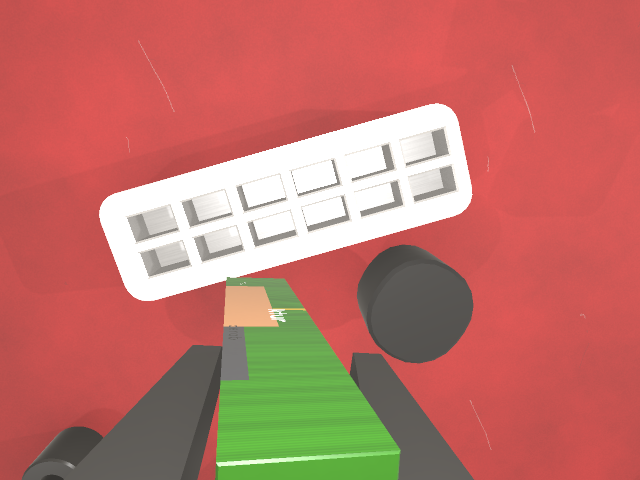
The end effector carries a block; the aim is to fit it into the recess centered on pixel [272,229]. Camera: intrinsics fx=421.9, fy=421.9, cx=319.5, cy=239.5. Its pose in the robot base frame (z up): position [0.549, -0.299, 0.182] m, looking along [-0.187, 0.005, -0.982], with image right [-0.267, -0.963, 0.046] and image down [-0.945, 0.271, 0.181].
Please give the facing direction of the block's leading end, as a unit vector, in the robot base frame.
[-0.04, 0.18, -0.98]
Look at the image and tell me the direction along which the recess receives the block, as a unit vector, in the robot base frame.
[0.00, 0.00, -1.00]
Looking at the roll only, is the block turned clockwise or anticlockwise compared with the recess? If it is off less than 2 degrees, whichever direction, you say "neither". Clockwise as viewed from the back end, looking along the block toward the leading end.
clockwise
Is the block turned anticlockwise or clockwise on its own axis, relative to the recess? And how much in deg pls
clockwise, 20 degrees
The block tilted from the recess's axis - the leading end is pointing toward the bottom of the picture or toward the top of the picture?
down
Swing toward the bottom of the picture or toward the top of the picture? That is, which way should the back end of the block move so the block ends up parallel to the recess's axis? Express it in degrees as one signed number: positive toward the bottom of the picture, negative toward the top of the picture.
+5
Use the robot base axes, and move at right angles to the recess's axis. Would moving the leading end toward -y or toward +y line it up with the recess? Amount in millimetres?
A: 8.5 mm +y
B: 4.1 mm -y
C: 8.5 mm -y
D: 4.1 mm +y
B
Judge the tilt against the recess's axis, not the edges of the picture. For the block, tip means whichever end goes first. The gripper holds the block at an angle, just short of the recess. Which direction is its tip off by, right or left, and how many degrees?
Left, 9 degrees
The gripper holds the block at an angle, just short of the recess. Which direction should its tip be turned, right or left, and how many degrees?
Right, 9 degrees
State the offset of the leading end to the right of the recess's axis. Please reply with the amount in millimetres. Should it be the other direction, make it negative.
-1.5
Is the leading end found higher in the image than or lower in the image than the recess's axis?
lower
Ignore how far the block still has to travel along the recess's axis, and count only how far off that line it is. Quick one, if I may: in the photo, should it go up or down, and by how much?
Up, 9.8 mm
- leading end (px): (255,292)
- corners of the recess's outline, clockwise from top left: (247,223), (289,211), (296,235), (254,247)
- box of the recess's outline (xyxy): [247, 211, 296, 247]
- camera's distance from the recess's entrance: 17.6 cm
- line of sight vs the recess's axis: 10 degrees
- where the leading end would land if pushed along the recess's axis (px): (268,252)
